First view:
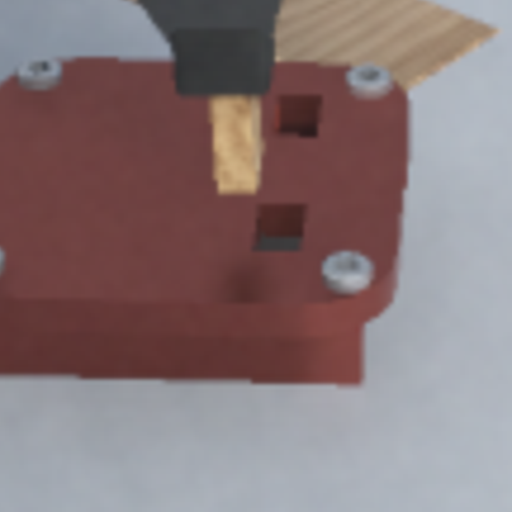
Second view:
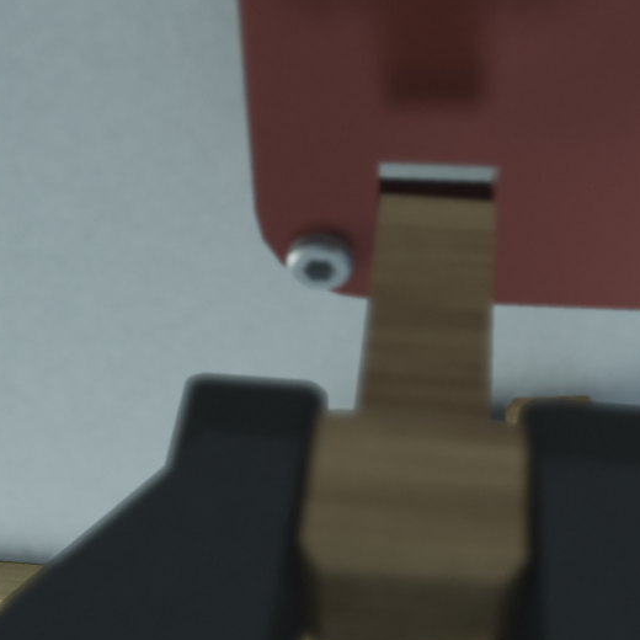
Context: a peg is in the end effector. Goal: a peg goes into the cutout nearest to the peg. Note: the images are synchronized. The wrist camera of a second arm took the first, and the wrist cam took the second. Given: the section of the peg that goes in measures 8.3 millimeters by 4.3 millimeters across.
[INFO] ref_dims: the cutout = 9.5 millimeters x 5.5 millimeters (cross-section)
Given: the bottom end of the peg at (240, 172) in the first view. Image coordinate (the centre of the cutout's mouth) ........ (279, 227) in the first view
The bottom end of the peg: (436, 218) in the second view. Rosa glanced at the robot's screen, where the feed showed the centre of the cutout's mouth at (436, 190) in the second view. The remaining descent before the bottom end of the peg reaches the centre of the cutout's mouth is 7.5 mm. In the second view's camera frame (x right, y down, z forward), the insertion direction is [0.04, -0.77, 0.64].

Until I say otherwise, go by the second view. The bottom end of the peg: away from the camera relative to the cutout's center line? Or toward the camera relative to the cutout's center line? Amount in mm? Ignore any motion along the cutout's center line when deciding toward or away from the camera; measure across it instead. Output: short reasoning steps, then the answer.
The second view: leading end at (436, 218), cutout at (436, 190)
The first view: leading end at (240, 172), cutout at (279, 227)
Let g be the gap along the axis, d the offset away from the second view's camera, and s the offset to the right in the second view
s ≈ 0.0 mm
In the second view it looks 2.0 mm out along the axis: 0.68 g + 0.73 d = 2.0
In the first view it looks -4.3 mm across the axis (right is positive): 1.0 d + 0.04 s = -4.3
Solving: g = 7.6 mm, d = -4.3 mm
Answer: toward, 4.3 mm
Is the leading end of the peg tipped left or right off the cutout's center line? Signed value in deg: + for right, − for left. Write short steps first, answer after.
Leading end at (436, 218)
30 mm back along its center line: (410, 574)
If it were straight, that would be at (436, 584)
The difference has a component of 26.1 px left
At about 17.49 px/mm, that's 26.1 / 17.49 = 1.5 mm
Its back end leans asin(1.5 / 30) = 3° that way, so its leading end points right
Answer: 3
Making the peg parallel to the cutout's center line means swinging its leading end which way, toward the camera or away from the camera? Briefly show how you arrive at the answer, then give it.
Leading end at (436, 218)
30 mm back along its center line: (410, 574)
If it were straight, that would be at (436, 584)
The difference has a component of 9.1 px toward the camera
At about 8.34 px/mm, that's 9.1 / 8.34 = 1.1 mm
Its back end leans asin(1.1 / 30) = 2° that way, so its leading end points away from the camera
Answer: toward
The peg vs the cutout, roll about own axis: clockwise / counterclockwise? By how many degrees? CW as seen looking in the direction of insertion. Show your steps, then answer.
Across its leading end, its midline runs from (380, 214) to (492, 221)
Matched to the cutout, that would run from (380, 213) to (492, 222)
So it's rolled about 1° counterclockwise
Answer: counterclockwise, 1 deg
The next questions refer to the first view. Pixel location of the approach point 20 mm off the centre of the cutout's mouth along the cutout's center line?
(276, 75)
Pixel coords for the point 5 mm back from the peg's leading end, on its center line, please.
(237, 135)
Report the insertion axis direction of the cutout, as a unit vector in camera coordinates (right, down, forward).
[0.00, 0.90, 0.44]
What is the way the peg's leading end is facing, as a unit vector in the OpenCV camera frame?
[0.03, 0.87, 0.49]
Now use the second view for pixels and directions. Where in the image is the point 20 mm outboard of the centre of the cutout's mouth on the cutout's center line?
(437, 387)
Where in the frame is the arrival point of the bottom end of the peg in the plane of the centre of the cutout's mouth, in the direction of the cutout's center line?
(436, 150)
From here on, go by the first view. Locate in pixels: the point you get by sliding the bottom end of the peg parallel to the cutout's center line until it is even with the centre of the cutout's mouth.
(242, 227)
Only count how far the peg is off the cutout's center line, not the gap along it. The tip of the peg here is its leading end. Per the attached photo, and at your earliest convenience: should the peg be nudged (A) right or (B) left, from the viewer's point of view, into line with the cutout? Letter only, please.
A
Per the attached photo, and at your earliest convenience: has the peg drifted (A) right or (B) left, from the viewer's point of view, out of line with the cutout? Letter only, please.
B
